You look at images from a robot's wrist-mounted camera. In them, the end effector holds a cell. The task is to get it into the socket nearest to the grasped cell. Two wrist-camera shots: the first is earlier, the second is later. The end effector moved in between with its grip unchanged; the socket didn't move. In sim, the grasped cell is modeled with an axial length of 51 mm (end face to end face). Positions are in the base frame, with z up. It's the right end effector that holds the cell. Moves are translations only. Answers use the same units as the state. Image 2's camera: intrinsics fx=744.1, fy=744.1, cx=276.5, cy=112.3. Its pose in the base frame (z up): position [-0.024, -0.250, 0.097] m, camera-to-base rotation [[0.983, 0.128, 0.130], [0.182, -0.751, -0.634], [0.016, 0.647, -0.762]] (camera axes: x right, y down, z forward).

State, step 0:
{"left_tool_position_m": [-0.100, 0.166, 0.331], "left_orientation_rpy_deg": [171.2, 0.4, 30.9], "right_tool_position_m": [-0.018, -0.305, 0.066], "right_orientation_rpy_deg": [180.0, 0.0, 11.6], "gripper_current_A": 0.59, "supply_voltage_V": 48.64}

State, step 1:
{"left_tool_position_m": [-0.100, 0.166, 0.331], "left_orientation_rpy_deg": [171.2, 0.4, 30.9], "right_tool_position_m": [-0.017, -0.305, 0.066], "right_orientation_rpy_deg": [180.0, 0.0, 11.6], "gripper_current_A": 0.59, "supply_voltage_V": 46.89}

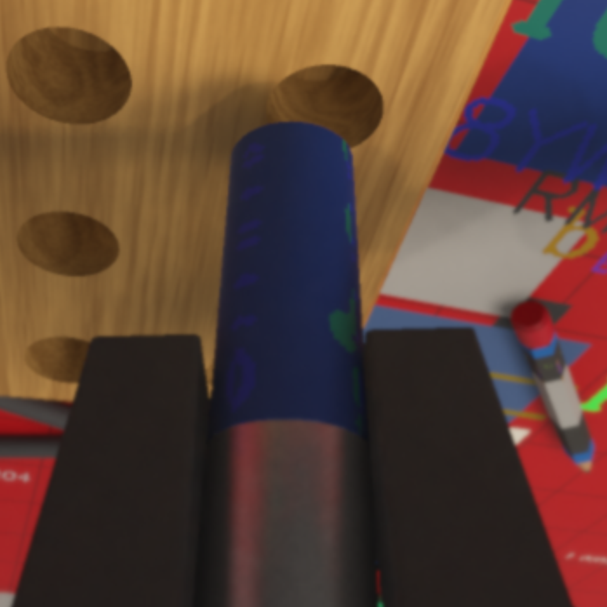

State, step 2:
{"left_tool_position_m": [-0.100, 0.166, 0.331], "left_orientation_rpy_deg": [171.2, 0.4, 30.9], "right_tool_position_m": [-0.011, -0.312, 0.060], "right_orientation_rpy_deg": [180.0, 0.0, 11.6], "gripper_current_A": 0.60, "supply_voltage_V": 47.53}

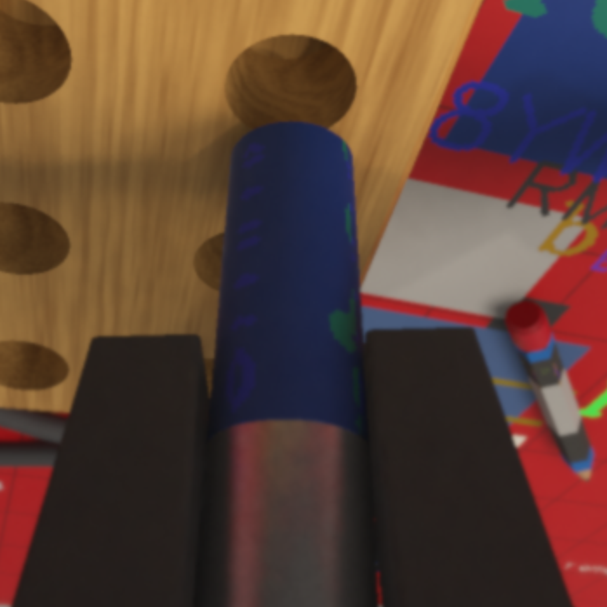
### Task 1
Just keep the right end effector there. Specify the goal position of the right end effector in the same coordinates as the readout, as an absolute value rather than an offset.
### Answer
[-0.011, -0.312, 0.060]
